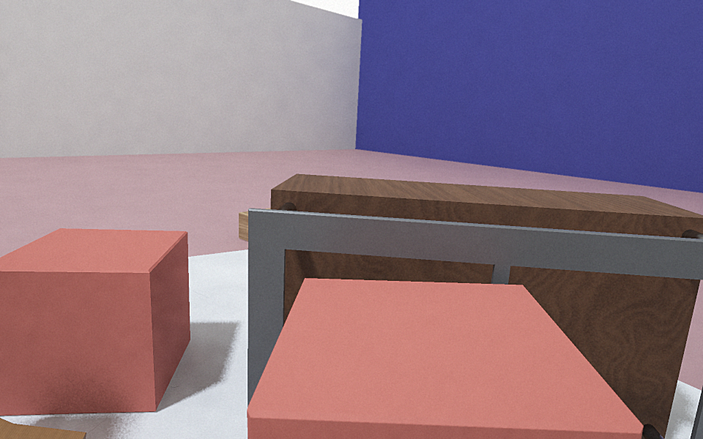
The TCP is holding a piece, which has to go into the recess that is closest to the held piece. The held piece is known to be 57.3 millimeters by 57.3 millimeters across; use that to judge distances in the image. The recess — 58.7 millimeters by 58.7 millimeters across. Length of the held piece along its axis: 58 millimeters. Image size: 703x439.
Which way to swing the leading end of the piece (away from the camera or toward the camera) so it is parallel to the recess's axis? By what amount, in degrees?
0 deg

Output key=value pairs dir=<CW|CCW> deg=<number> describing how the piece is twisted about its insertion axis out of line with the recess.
dir=CCW deg=2

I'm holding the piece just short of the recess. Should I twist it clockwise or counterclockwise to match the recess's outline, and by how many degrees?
Clockwise, 2 degrees.

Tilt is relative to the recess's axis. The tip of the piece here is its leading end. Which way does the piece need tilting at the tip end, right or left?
Right

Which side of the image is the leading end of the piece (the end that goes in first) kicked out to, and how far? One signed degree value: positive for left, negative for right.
2°

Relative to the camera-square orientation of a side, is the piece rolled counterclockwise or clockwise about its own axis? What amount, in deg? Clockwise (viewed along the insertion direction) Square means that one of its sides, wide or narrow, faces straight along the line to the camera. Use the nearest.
Clockwise, 9 deg

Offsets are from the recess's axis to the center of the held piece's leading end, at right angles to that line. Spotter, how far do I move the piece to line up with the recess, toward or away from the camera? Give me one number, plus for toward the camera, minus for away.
+3.8 mm
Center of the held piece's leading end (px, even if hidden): (408, 377)
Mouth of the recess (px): (381, 352)
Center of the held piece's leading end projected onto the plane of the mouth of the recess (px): (407, 364)
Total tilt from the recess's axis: 2 deg
